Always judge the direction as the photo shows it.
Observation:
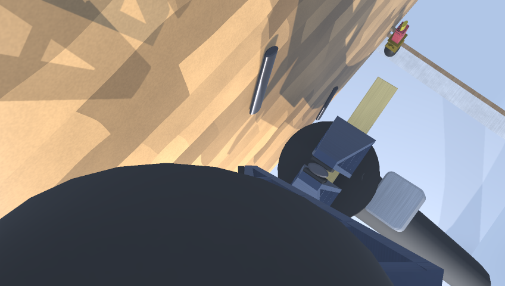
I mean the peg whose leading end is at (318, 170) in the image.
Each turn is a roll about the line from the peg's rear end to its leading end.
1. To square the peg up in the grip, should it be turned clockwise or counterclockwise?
clockwise
